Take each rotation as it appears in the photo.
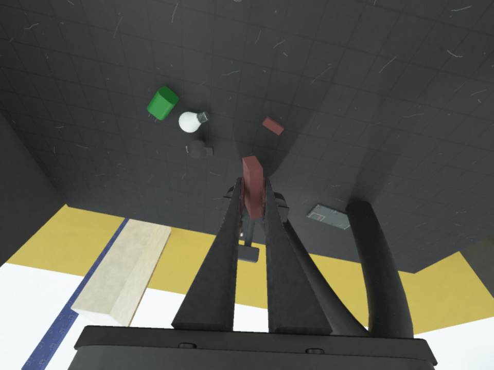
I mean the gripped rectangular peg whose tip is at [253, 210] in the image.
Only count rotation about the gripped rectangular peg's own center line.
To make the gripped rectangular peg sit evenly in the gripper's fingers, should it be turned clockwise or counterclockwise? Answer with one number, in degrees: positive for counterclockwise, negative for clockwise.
-17
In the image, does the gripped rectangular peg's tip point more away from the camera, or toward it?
Away
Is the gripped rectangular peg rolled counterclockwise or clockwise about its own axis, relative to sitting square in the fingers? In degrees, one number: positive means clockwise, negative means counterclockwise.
-17
